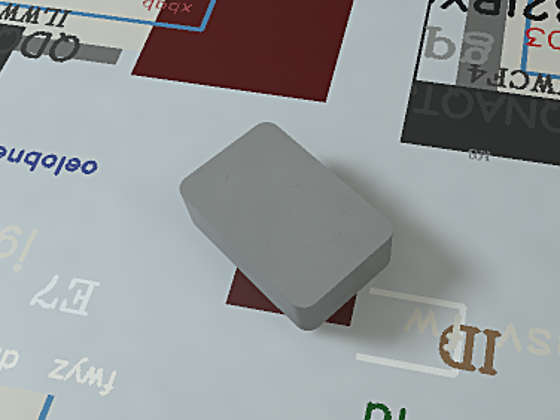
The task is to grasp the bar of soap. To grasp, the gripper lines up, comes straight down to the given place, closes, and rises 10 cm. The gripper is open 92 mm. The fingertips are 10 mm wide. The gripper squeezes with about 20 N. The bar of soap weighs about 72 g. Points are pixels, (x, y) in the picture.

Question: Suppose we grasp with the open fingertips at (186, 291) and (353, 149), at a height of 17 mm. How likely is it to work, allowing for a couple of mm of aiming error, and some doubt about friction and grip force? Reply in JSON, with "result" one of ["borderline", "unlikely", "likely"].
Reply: {"result": "likely"}
